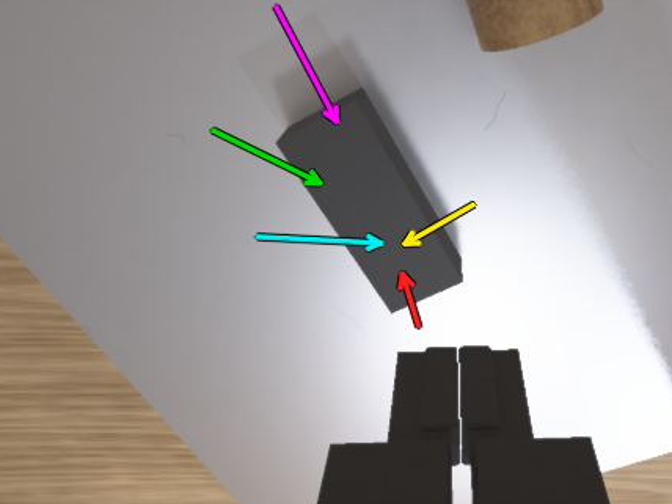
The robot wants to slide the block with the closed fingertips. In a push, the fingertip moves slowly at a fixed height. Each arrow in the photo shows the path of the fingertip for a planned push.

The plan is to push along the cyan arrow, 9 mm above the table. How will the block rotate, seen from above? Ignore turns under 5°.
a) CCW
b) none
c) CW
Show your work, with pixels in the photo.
The push goes from [257, 236] to [380, 243].
In the photo, it goes mostly right.
The center of mass is at [377, 206].
The push's line passes below the center of mass.
Pushing right, below the center of mass, turns it counterclockwise.
Answer: a
